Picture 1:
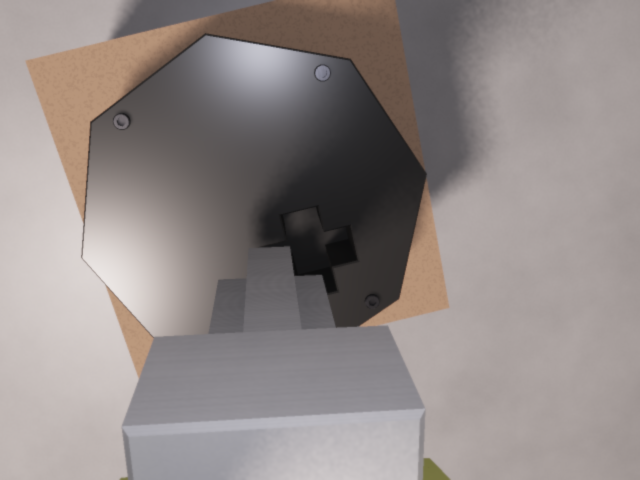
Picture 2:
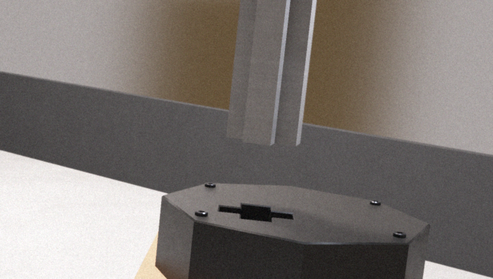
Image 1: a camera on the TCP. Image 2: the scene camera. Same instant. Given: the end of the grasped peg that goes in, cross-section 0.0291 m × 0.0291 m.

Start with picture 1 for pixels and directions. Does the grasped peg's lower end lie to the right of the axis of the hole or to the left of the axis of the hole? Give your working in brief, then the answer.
Leading end at (271, 296), hole at (309, 254)
Gap along the axis ≈ 27.7 mm
Pushed straight in, it lands at (269, 264)
Its miss has a component of 40.8 px left
Scale that way ≈ 3.08 px/mm
Offset = 40.8 / 3.08 = 13.2 mm
Answer: Left
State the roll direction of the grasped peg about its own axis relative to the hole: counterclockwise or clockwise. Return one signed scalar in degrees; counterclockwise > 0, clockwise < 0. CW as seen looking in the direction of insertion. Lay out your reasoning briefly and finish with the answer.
Across its leading end, its midline runs from (219, 298) to (322, 293)
Matched to the hole, that would run from (221, 308) to (320, 284)
So it's rolled about 12° clockwise
Answer: -12
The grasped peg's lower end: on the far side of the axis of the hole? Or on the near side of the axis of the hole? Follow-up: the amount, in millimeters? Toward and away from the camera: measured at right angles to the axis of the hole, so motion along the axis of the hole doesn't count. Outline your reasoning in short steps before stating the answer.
Picture 1: leading end at (271, 296), hole at (309, 254)
Picture 2: leading end at (263, 140), hole at (256, 212)
Let g be the gap along the axis, d the offset away from picture 1's camera, and s the offset to the right in picture 1
s ≈ -13.3 mm
In picture 1 it looks 9.0 mm out along the axis: 0.32 g + 0.94 d + 0.09 s = 9.0
In picture 2 it looks 29.8 mm out along the axis: 0.98 g + 0.02 d - 0.21 s = 29.8
Solving: g = 27.5 mm, d = 1.5 mm
Answer: Far side, 1.5 mm
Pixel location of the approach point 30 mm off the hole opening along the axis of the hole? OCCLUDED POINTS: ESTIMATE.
(317, 287)
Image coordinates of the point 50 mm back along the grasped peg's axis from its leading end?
(274, 385)
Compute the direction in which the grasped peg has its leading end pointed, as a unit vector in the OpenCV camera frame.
[-0.08, -0.30, 0.95]
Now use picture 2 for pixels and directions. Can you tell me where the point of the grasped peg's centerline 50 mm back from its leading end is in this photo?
(276, 18)
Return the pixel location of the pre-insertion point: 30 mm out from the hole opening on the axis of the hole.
(264, 138)
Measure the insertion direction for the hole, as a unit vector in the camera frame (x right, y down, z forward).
[-0.11, 0.99, 0.12]
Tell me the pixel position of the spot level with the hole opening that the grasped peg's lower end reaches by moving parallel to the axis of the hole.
(256, 205)
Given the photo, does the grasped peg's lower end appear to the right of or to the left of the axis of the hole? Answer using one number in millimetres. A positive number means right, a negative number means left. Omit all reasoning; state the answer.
-0.4
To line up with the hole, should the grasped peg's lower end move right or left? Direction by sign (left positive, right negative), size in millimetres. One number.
-0.4
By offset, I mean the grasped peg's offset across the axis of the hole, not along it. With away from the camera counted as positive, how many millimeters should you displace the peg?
-13.4 mm
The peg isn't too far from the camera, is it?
Yes, it is.
